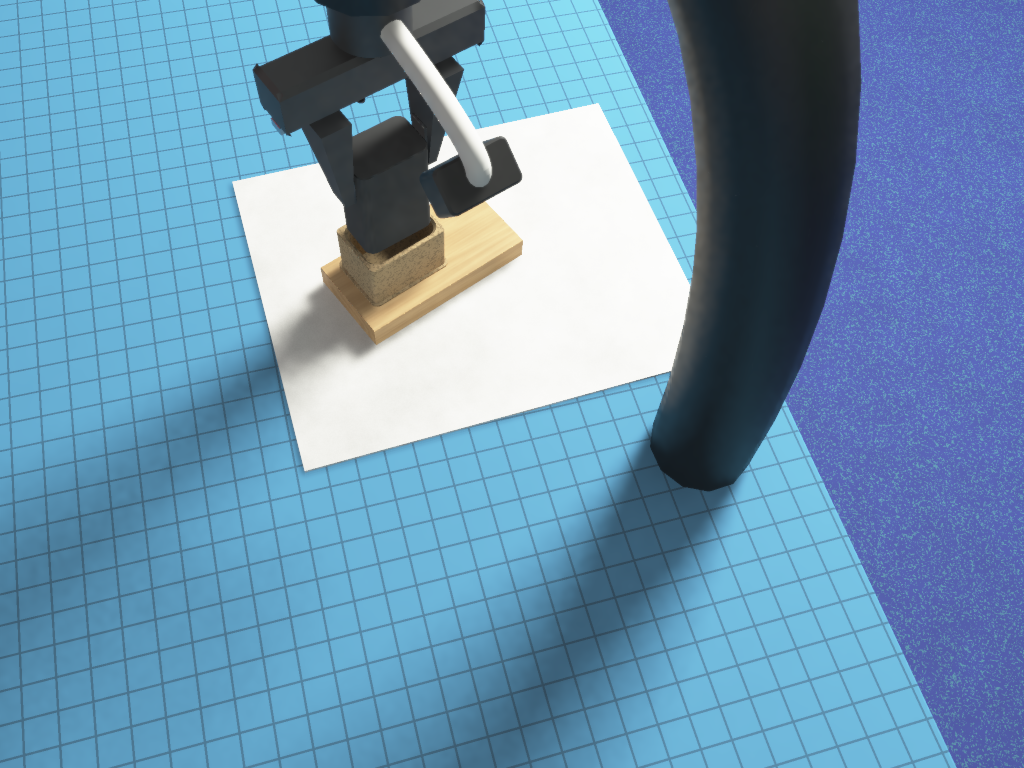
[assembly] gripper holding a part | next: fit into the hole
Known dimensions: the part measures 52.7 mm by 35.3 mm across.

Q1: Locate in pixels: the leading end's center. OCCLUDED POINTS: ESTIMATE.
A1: [388, 223]
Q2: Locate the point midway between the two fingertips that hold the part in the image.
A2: [385, 177]
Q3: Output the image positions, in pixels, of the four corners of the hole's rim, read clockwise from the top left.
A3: [342, 231], [406, 194], [437, 228], [373, 266]
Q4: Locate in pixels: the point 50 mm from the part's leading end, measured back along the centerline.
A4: [383, 175]
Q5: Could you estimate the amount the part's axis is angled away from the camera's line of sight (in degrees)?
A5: 38°
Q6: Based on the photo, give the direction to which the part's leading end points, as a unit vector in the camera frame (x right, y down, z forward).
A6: [-0.04, 0.48, 0.88]
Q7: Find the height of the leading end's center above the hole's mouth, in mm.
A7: 5 mm
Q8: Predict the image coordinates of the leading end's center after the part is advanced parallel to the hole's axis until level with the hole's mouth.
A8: [388, 227]
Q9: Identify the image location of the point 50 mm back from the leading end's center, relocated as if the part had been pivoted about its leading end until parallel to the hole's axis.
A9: [383, 175]
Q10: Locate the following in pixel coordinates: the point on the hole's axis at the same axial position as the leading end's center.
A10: [390, 225]
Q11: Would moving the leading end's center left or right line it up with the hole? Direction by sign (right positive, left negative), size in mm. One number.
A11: 1
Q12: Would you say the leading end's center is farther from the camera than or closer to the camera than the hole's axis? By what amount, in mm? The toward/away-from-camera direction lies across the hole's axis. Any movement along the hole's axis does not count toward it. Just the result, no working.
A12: Farther, 2 mm
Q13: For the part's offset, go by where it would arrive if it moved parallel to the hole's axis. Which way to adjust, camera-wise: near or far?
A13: Near.
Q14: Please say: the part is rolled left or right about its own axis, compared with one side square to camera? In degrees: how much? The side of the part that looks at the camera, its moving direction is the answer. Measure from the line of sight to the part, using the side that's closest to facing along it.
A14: Right, 29°
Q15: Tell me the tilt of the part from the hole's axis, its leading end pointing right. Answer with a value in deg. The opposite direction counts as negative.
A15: 0
